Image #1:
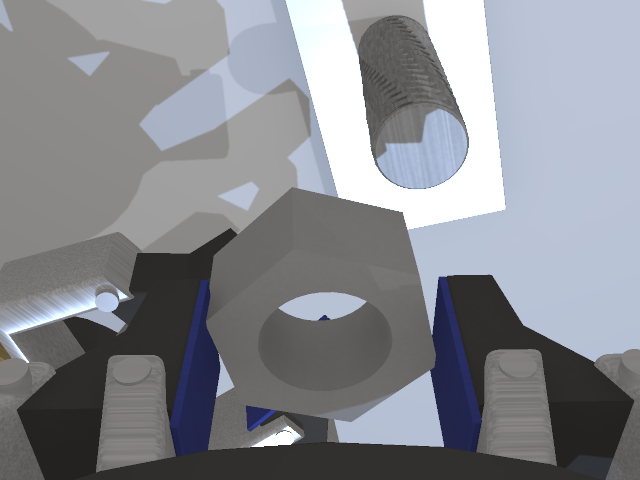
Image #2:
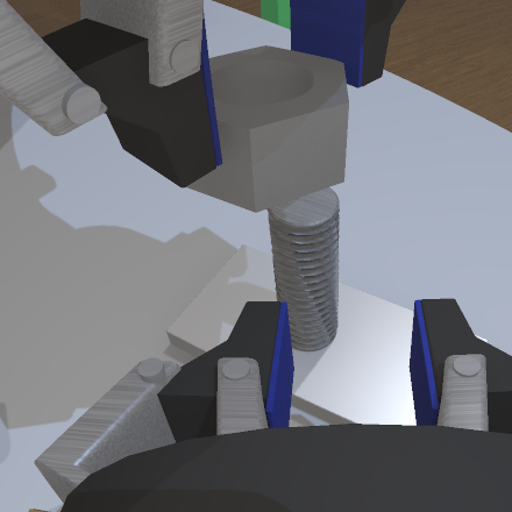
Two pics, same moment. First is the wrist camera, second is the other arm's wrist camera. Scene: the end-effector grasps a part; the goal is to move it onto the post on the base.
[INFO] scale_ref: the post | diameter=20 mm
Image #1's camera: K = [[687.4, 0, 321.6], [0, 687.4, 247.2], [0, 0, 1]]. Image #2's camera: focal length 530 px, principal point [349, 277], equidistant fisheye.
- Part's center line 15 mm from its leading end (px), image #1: [324, 335]
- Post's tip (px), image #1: [421, 149]
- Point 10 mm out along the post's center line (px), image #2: [302, 170]

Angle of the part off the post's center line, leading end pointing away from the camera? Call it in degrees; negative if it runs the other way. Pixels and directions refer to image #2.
-1.4
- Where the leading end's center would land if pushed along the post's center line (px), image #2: [272, 257]
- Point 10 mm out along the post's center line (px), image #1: [427, 174]
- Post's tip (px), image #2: [303, 200]
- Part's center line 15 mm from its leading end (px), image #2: [259, 89]

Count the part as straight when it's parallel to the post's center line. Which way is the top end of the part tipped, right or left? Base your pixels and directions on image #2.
It's tipped right.
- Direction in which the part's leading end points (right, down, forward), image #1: [-0.05, -0.58, 0.81]
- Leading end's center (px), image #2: [262, 156]
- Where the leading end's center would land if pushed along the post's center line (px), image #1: [319, 190]

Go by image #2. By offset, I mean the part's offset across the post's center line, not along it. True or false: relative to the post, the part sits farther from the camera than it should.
False

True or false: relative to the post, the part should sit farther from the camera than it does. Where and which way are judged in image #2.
True
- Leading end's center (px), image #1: [320, 275]

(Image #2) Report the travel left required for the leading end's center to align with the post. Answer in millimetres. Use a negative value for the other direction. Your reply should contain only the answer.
-8.7

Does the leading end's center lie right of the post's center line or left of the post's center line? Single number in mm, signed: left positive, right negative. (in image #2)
8.7

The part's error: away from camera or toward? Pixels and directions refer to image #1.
Away from the camera.

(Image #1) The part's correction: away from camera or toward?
Toward the camera.
